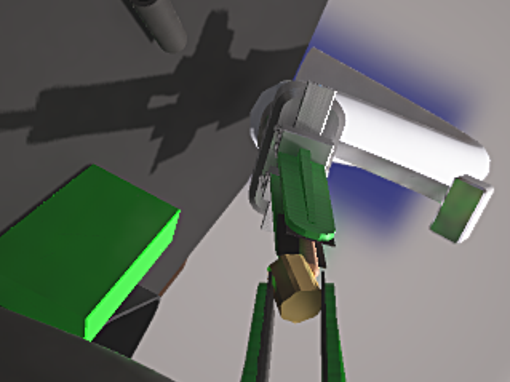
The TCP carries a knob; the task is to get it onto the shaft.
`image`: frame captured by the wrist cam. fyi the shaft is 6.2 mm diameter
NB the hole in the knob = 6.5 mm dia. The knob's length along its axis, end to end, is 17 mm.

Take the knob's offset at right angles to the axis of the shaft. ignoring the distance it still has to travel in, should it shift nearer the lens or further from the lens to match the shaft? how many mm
further from the lens, 4 mm
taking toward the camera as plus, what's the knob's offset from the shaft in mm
+4 mm
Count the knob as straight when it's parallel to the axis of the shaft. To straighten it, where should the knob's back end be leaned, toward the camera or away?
It should be leaned toward the camera.
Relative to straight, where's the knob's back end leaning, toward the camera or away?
It's leaning away from the camera.
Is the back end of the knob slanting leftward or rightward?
It slants rightward.
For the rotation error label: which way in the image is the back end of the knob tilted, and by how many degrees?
Right, 14°
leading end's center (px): (287,269)
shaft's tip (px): (310,273)
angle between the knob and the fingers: 19°
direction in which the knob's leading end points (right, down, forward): [-0.29, -0.60, 0.74]
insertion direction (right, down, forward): [-0.03, -0.42, 0.91]
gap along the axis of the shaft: 3 mm
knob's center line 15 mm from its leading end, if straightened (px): (288,293)
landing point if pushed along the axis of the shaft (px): (287,265)
